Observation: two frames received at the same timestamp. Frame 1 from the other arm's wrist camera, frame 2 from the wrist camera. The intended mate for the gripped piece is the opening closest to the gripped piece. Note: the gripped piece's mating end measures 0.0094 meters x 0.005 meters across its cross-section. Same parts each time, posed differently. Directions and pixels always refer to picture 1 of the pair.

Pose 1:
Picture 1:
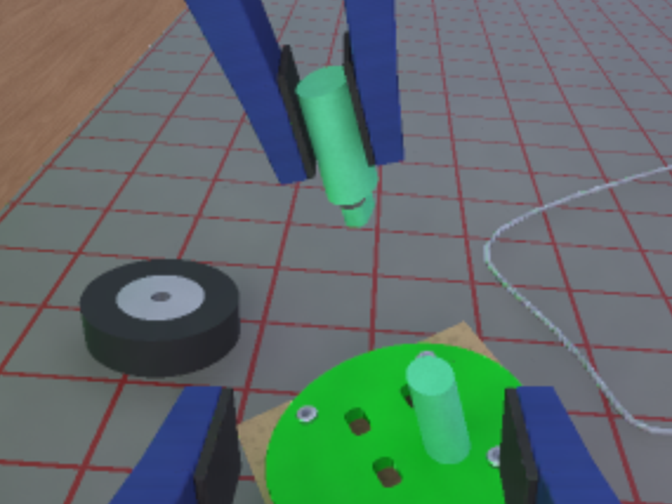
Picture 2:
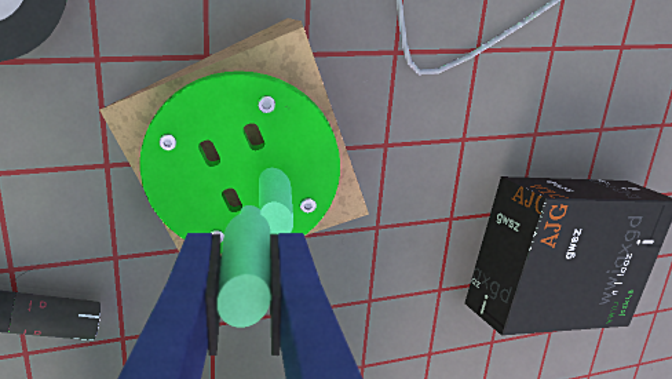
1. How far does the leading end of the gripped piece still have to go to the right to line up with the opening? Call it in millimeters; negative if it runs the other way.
0.8

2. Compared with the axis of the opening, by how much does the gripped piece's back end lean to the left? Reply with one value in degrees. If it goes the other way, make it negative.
0

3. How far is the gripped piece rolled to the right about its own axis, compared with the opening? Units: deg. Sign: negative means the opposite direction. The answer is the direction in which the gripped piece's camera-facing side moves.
-38

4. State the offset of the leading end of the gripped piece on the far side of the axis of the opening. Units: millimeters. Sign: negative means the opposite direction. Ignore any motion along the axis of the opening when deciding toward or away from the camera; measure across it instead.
1.1

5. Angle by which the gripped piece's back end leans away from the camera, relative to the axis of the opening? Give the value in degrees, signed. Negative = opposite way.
0

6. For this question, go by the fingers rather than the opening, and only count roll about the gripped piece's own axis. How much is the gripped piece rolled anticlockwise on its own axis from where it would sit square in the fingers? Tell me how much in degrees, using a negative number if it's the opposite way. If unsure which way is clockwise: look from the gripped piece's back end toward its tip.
-16

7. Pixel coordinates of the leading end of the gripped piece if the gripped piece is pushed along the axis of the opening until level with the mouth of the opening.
[409, 393]

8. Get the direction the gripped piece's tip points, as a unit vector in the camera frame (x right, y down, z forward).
[0.22, 0.73, 0.65]

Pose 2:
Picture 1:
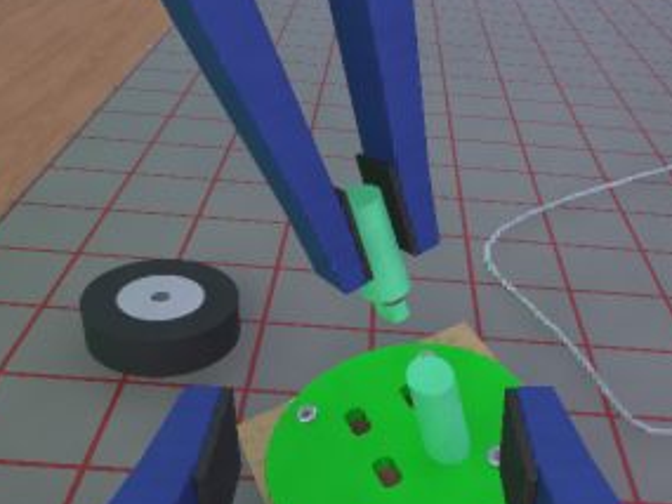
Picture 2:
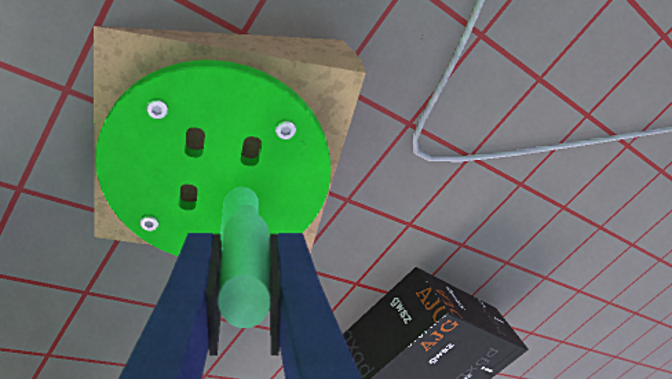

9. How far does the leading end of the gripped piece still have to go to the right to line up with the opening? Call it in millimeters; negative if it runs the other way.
-0.4

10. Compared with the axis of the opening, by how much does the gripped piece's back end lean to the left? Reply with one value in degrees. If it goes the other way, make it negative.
2

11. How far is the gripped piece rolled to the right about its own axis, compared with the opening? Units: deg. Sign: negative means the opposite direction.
10

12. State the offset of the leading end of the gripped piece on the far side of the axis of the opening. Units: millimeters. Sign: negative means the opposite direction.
-1.5

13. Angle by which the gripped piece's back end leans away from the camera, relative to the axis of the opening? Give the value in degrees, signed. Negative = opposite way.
7

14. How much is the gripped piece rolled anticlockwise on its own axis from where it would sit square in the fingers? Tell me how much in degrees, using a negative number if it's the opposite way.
0

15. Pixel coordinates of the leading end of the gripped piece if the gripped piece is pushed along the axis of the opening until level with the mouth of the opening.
[416, 398]

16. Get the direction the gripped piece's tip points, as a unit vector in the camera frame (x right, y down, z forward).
[0.26, 0.79, 0.55]

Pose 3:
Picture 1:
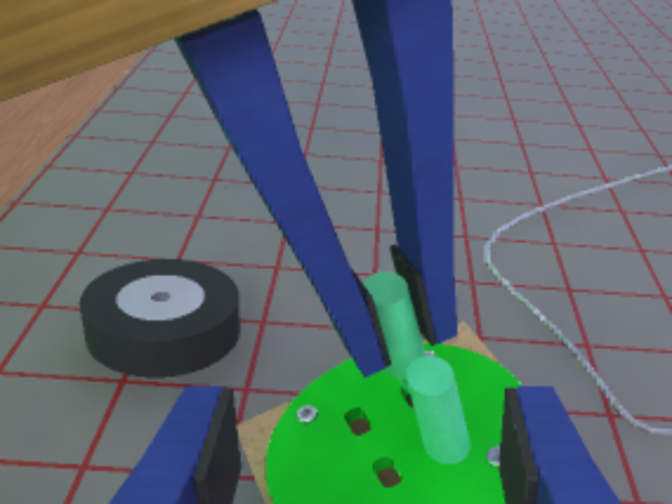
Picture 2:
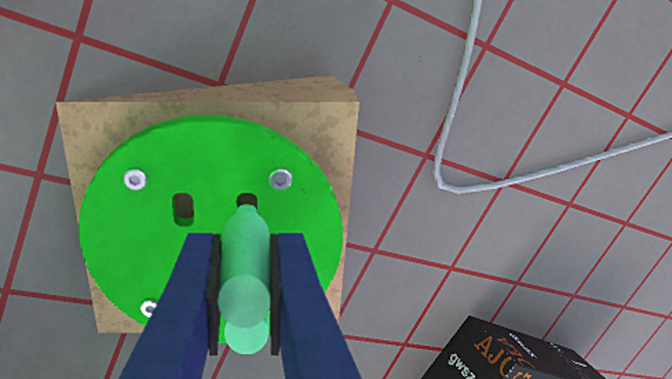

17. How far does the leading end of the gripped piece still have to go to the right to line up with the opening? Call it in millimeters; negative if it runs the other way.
0.0

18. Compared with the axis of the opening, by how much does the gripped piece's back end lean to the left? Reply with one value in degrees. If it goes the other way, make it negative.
0

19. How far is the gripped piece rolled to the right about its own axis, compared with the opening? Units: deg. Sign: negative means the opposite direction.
0

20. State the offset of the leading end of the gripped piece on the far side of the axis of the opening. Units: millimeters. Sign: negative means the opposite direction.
0.0

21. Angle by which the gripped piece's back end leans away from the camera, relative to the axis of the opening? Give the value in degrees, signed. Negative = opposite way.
0

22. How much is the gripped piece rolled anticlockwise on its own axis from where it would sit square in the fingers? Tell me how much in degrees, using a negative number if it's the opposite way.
0

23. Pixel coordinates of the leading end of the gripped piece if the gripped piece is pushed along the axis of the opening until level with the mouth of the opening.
[413, 395]

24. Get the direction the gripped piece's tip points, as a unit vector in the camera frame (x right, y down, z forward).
[0.21, 0.72, 0.66]
